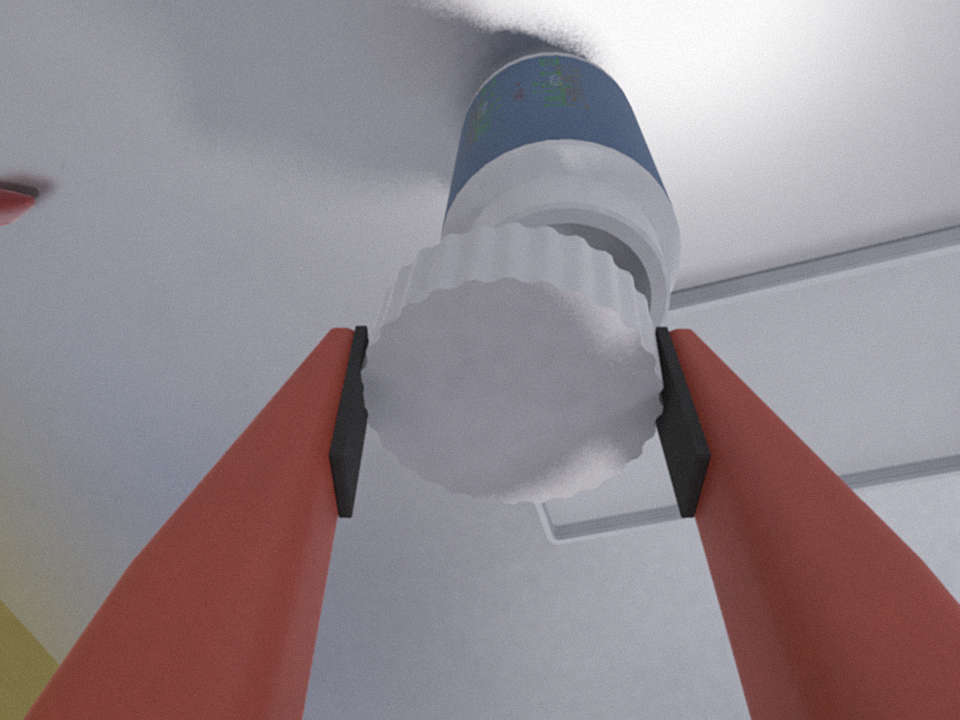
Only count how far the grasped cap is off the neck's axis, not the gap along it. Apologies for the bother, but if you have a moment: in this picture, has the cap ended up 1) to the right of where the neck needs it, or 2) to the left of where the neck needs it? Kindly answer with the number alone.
2
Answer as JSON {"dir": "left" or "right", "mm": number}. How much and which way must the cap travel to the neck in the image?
{"dir": "right", "mm": 9.7}
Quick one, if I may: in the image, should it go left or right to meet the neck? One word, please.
right
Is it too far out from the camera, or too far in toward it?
Too far in toward the camera, 3.9 mm.
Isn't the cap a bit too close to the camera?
Yes
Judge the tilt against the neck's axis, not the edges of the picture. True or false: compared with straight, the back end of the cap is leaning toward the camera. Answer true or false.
false
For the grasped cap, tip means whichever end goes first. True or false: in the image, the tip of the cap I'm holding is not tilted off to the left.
True
